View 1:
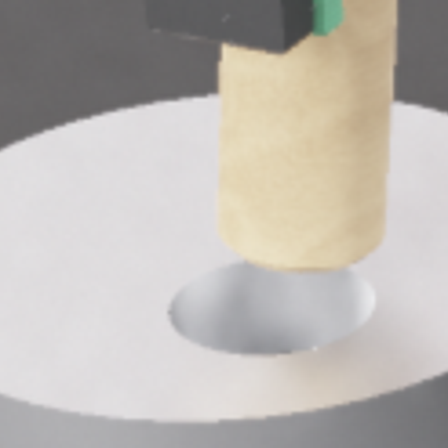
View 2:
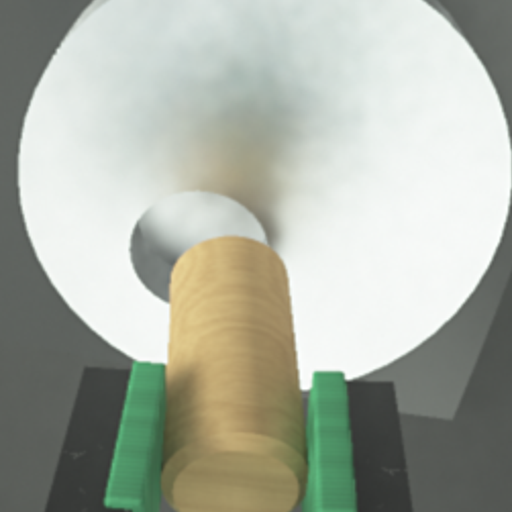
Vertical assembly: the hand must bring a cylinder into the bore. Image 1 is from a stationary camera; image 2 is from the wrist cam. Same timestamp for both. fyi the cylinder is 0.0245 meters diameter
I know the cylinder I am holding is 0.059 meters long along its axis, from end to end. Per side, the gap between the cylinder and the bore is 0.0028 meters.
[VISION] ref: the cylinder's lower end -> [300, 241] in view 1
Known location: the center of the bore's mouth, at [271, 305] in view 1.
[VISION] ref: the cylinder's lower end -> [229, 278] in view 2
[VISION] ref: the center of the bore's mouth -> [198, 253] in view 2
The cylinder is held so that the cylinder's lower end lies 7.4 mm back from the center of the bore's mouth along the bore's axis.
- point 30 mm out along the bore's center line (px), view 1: [255, 119]
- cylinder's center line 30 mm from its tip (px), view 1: [308, 52]
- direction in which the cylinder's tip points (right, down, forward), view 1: [-0.05, 0.84, 0.55]
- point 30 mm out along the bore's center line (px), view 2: [187, 333]
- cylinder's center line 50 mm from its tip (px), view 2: [234, 454]
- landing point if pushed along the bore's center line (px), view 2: [231, 260]
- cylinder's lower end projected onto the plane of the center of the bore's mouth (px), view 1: [304, 285]

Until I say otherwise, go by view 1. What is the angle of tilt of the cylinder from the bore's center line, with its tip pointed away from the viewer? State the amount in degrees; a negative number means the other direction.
0

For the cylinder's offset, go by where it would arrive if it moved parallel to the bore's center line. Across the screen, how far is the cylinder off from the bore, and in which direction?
5 mm to the right

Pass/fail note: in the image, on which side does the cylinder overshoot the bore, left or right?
Right

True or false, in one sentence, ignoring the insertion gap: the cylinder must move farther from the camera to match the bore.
False, it must not move farther from the camera.

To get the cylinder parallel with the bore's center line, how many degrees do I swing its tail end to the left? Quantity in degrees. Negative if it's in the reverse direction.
6

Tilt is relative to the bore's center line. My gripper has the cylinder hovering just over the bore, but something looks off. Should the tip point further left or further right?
Further right.

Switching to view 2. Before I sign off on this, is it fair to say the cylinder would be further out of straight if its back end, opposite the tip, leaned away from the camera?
Yes

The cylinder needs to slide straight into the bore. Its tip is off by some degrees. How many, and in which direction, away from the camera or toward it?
5 degrees, toward the camera.
